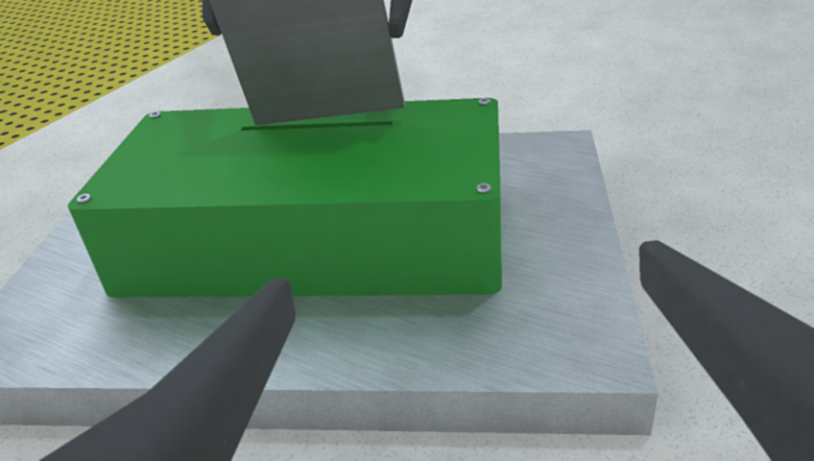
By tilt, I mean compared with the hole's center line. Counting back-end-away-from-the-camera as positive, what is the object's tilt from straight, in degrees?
-3 degrees
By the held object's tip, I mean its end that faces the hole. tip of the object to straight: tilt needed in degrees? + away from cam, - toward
-3°
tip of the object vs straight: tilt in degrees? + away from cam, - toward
+3°
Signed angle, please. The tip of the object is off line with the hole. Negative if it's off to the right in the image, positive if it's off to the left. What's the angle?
-6°
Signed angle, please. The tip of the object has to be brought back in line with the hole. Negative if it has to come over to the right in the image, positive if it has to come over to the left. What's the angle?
6°
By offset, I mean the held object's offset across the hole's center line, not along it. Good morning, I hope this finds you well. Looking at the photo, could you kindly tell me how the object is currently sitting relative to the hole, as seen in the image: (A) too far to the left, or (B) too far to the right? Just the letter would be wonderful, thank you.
B
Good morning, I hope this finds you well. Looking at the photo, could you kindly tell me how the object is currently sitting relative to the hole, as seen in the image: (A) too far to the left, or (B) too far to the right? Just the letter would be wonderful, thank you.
B
